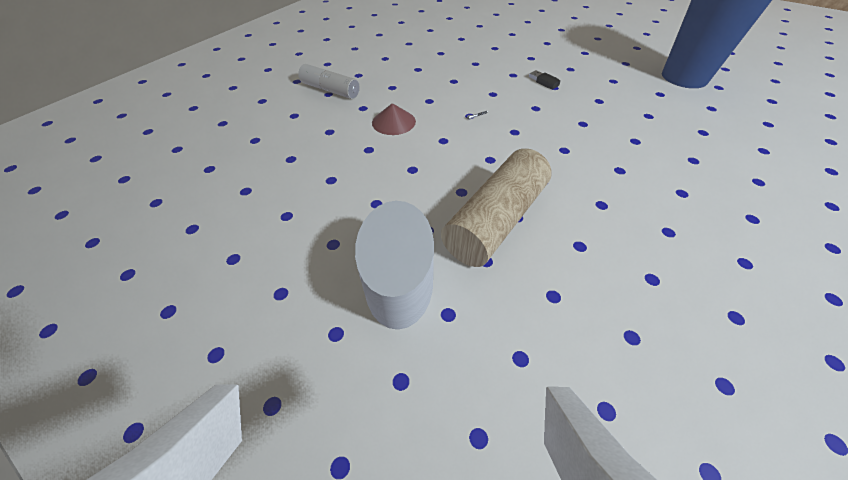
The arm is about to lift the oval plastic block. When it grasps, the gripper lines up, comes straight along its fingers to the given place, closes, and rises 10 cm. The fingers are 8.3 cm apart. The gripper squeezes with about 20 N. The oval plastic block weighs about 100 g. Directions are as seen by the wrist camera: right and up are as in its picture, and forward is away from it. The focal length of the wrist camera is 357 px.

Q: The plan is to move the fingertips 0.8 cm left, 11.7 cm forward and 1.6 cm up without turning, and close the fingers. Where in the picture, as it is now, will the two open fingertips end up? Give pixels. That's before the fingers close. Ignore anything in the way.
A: (327, 292) and (465, 293)

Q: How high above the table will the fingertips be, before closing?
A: 2.4 cm

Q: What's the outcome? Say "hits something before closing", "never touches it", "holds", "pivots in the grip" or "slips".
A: holds
